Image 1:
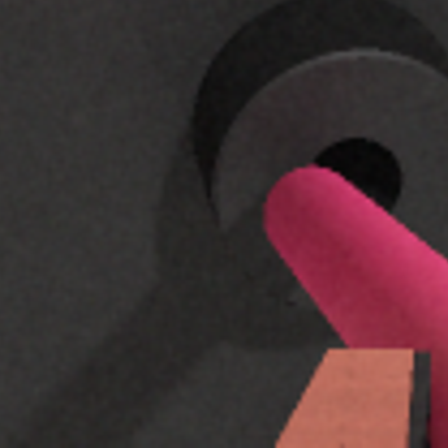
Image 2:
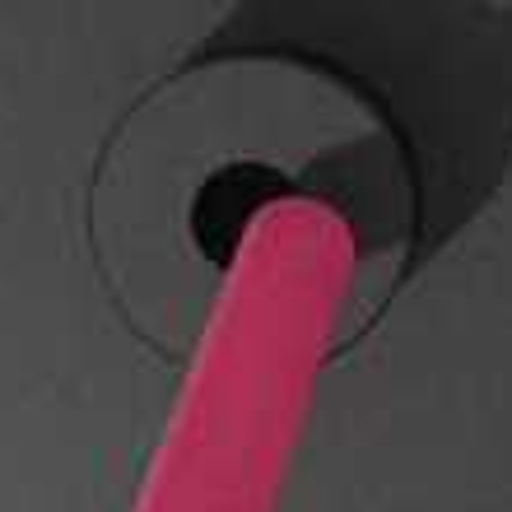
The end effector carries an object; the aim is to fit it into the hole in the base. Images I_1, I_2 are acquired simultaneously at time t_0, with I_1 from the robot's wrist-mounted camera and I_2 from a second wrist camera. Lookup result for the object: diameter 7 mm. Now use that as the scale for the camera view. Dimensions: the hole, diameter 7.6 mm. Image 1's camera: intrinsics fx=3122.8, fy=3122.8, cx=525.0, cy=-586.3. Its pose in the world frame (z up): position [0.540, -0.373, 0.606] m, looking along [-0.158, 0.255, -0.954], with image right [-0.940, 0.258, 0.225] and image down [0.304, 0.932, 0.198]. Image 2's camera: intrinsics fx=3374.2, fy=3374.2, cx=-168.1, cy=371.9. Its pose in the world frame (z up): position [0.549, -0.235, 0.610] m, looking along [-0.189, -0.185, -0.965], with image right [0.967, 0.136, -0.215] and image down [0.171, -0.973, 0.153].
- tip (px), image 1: [311, 215]
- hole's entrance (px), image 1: [353, 184]
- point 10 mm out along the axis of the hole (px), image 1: [376, 244]
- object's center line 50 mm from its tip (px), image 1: [378, 284]
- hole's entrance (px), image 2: [248, 219]
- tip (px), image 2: [298, 246]
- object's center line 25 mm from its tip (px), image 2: [225, 446]
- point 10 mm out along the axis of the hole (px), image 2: [233, 236]
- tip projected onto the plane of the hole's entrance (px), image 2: [303, 239]
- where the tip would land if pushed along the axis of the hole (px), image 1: [303, 193]
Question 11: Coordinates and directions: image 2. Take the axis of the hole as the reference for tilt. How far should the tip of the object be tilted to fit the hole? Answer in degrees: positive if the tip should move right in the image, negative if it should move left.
-5°
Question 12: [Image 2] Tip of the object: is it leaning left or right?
Right.
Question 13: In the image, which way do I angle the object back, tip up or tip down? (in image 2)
Tip down
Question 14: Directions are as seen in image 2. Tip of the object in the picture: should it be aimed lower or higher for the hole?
lower
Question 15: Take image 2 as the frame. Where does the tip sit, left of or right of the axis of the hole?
right
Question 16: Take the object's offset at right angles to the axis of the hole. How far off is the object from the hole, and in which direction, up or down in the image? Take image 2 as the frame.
1.3 mm down
